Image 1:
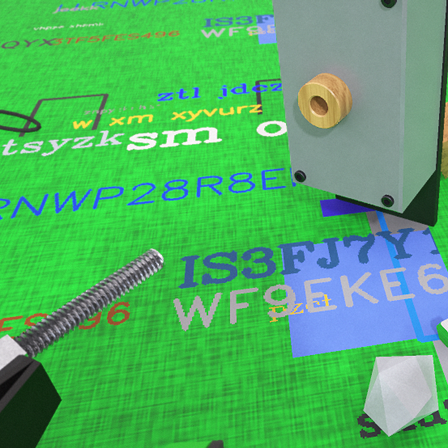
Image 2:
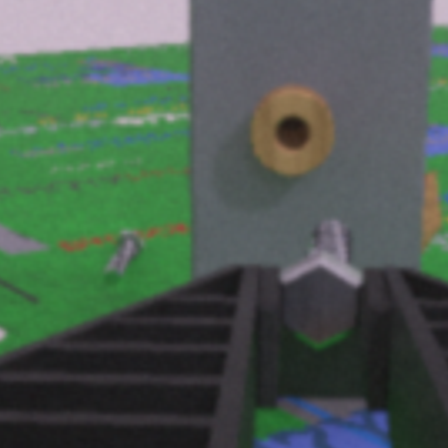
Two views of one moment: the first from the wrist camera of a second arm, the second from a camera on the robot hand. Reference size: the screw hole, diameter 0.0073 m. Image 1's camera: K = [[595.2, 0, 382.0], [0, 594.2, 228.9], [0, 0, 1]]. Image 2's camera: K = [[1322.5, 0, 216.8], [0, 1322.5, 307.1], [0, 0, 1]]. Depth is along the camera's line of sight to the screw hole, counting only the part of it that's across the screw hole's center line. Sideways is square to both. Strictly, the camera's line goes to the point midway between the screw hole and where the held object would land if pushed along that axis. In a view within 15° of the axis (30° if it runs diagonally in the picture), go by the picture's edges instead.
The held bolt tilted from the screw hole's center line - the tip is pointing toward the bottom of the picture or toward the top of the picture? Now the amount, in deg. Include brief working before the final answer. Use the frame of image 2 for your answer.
Tip at (331, 239)
30 mm back along its center line: (323, 282)
If it were straight, that would be at (338, 299)
The difference has a component of 16.8 px toward the top of the picture
At about 7.79 px/mm, that's 16.8 / 7.79 = 2.2 mm
Its back end leans asin(2.2 / 30) = 4° that way, so its tip points toward the bottom of the picture
Answer: 4 deg down
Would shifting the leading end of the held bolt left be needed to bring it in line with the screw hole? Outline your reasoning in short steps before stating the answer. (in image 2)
Tip at (331, 239), screw hole at (292, 133)
Gap along the axis ≈ 87.2 mm
Pushed straight in, it lands at (319, 136)
Its miss has a component of 26.8 px right
Scale that way ≈ 4.82 px/mm
Offset = 26.8 / 4.82 = 5.6 mm
Answer: yes
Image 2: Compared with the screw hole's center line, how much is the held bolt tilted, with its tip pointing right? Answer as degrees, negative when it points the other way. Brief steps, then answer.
Tip at (331, 239)
30 mm back along its center line: (323, 282)
If it were straight, that would be at (338, 299)
The difference has a component of 15.6 px left
At about 8.14 px/mm, that's 15.6 / 8.14 = 1.9 mm
Its back end leans asin(1.9 / 30) = 4° that way, so its tip points right
Answer: 4
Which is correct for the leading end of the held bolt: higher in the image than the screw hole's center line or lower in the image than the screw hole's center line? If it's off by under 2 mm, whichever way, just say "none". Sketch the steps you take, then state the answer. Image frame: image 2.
Tip at (331, 239), screw hole at (292, 133)
Gap along the axis ≈ 87.2 mm
Pushed straight in, it lands at (319, 136)
Its miss has a component of 2.5 px toward the bottom of the picture
Scale that way ≈ 4.78 px/mm
Offset = 2.5 / 4.78 = 0.5 mm
Answer: none
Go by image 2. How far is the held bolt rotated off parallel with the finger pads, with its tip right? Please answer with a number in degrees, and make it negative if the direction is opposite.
4
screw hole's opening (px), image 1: (318, 106)
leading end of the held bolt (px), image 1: (157, 258)
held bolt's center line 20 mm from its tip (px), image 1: (88, 304)
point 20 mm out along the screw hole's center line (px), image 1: (287, 131)
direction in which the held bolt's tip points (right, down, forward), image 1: [0.49, -0.48, 0.72]
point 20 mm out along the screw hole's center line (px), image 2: (292, 151)
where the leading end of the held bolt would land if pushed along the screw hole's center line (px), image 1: (332, 110)
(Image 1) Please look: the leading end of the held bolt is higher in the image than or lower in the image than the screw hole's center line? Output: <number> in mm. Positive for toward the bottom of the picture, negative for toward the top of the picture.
4.2
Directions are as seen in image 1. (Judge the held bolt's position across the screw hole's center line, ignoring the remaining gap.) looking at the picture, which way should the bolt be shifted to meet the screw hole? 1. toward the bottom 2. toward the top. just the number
2
